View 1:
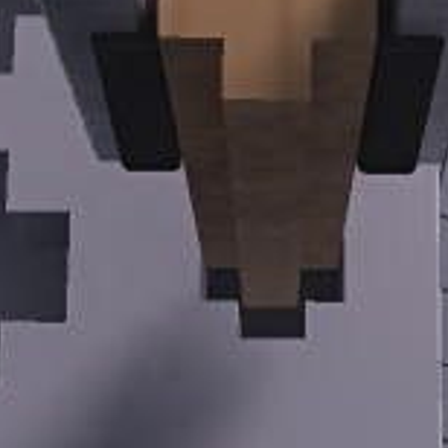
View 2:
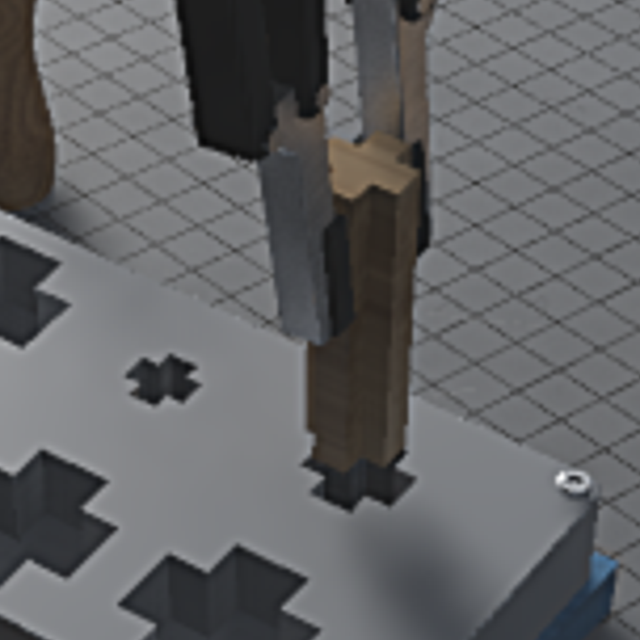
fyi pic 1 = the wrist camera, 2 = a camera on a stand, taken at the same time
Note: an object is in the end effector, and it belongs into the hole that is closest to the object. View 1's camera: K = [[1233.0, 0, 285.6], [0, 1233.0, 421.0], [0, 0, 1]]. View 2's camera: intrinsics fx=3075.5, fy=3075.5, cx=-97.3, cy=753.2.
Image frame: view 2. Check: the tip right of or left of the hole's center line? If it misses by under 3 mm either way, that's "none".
none
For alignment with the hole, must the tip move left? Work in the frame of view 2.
no
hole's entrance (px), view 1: (271, 268)
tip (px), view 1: (271, 242)
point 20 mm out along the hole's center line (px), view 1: (271, 226)
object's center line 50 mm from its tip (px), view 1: (269, 97)
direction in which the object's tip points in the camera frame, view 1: [-0.01, 0.17, 0.99]
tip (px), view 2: (355, 437)
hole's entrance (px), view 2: (359, 471)
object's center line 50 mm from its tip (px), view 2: (362, 250)
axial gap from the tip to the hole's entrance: 9.1 mm
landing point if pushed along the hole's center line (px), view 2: (354, 469)
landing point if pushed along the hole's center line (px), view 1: (271, 261)
